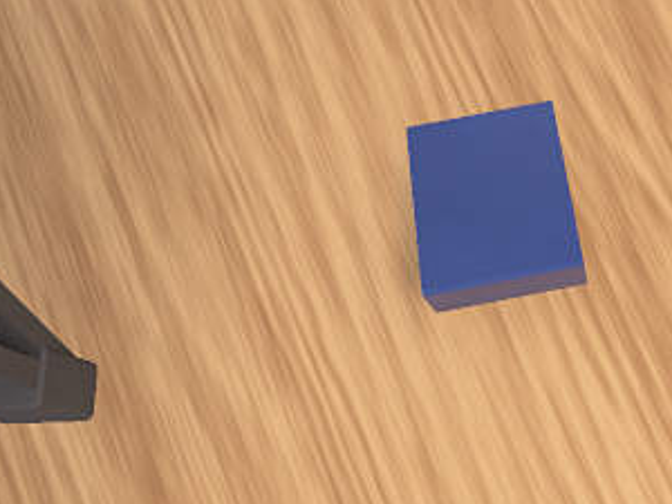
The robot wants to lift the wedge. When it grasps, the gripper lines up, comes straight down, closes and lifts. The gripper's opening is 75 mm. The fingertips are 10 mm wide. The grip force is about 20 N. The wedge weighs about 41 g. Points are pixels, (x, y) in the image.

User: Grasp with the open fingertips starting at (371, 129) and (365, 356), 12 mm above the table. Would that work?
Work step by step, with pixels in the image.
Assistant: Way in: clear.
Between the pads: nothing. They close 9 mm to the side of it.
Answer: No.
